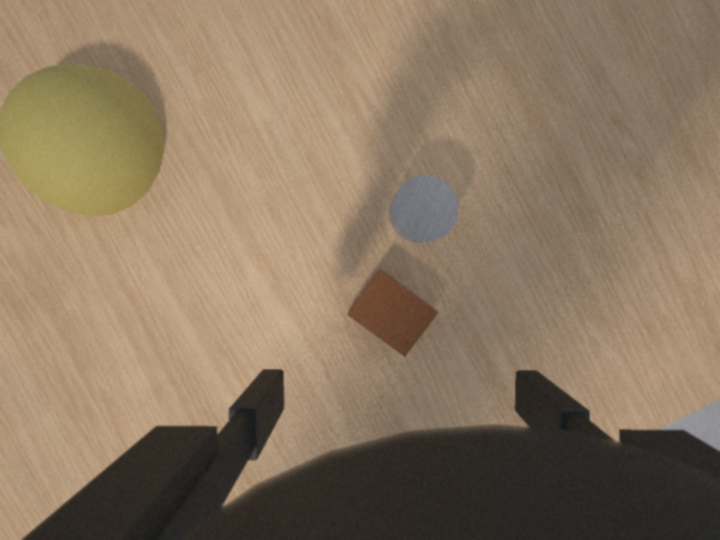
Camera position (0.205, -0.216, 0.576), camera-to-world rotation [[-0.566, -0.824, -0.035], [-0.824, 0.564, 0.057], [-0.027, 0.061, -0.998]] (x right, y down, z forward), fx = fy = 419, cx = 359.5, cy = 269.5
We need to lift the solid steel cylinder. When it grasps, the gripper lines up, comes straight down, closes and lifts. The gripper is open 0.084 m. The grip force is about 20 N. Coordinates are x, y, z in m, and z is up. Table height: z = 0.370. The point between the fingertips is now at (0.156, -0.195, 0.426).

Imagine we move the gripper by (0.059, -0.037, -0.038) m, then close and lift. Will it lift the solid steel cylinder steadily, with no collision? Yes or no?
Yes

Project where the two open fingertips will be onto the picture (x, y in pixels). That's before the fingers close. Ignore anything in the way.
(292, 208) and (480, 207)
